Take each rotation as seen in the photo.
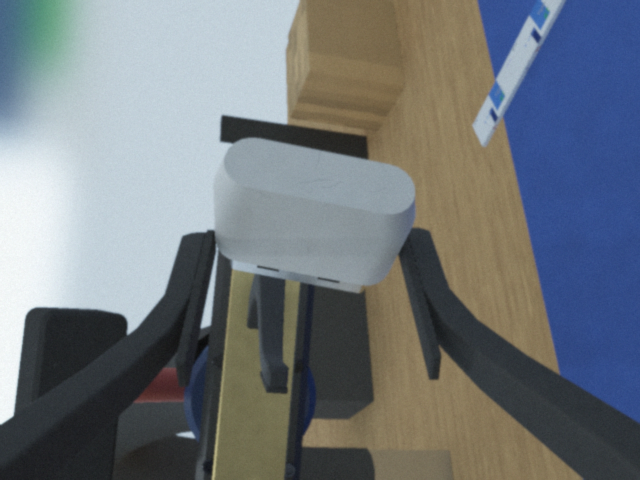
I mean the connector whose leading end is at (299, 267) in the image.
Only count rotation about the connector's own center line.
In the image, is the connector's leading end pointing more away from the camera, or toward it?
away

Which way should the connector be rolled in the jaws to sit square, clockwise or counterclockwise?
counterclockwise

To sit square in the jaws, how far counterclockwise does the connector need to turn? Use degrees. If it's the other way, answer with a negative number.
10
